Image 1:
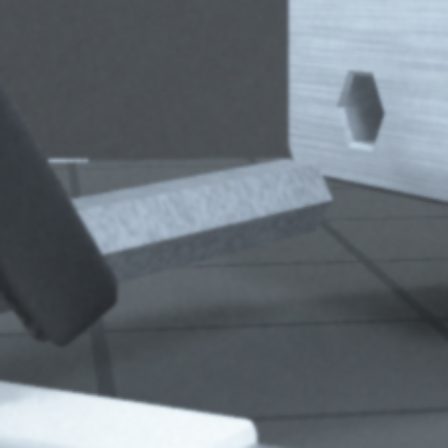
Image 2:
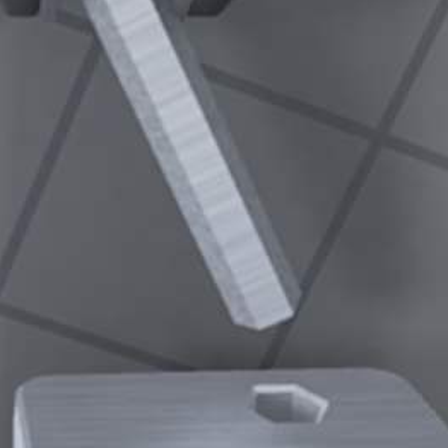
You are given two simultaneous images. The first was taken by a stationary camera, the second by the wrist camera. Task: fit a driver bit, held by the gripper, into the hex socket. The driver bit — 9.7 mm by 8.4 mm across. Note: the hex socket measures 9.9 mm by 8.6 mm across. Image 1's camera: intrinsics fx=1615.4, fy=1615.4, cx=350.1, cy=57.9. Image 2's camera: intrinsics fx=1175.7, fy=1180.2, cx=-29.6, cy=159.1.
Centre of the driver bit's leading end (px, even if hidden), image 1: (302, 194)
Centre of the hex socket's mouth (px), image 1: (360, 110)
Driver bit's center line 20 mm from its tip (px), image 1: (204, 216)
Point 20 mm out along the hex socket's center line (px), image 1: (218, 117)
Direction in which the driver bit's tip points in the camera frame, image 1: [0.52, -0.05, 0.85]
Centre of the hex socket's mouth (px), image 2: (284, 403)
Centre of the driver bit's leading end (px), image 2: (269, 311)
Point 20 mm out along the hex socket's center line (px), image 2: (297, 258)
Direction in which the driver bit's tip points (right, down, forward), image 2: [0.45, 0.85, 0.27]
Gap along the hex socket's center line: 8 mm
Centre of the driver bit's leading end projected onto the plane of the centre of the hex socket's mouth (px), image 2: (265, 367)
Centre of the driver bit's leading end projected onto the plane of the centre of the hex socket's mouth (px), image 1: (358, 190)

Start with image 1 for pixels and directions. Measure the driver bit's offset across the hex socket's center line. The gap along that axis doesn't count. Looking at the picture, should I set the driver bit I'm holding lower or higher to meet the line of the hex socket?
higher

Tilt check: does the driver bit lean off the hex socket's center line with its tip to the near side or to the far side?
Far side

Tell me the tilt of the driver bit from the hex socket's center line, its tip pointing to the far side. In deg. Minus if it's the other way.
26.2

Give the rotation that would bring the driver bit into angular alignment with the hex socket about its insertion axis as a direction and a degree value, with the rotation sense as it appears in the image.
anticlockwise 2.6 deg

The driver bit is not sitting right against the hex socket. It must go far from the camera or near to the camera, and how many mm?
Near to the camera, by 2 mm.

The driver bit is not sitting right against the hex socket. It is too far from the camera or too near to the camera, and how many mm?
Too far from the camera, by 2 mm.

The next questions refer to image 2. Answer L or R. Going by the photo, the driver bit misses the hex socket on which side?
L
